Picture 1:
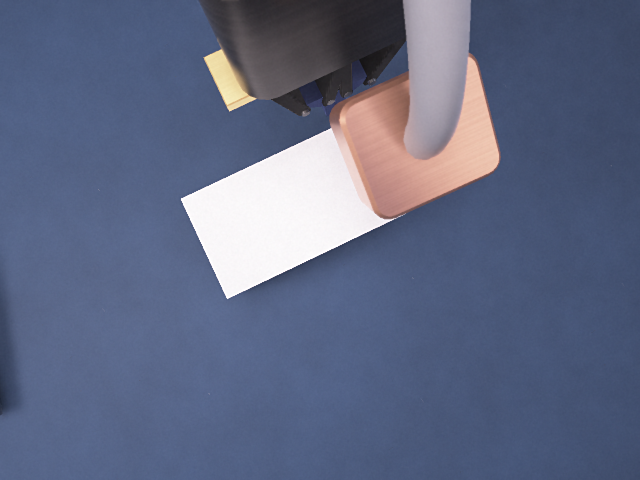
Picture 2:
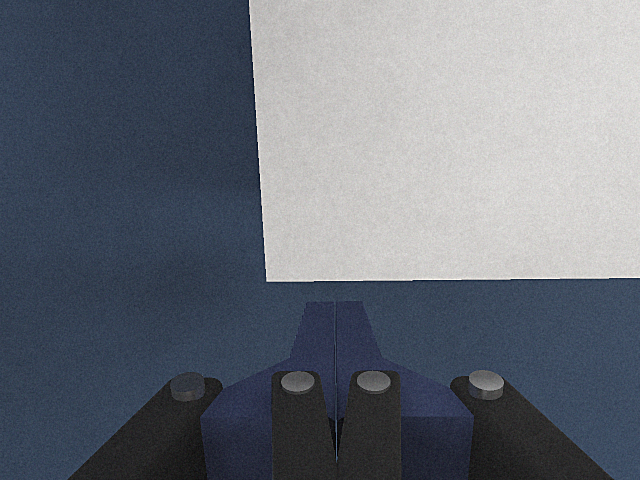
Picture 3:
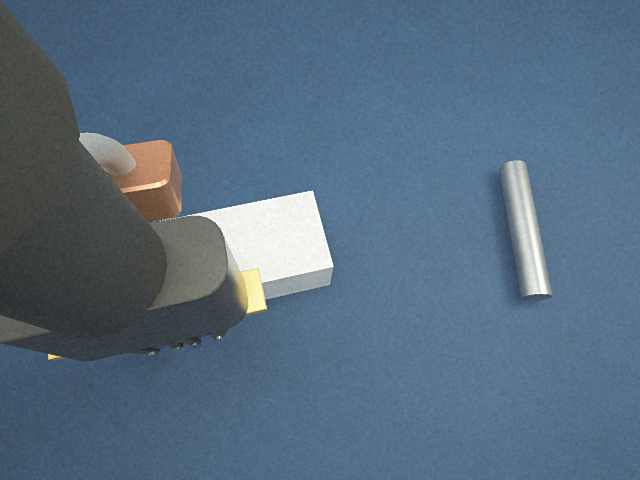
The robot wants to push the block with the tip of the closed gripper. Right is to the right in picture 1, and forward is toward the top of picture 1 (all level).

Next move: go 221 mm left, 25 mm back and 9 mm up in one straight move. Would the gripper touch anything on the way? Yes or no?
No
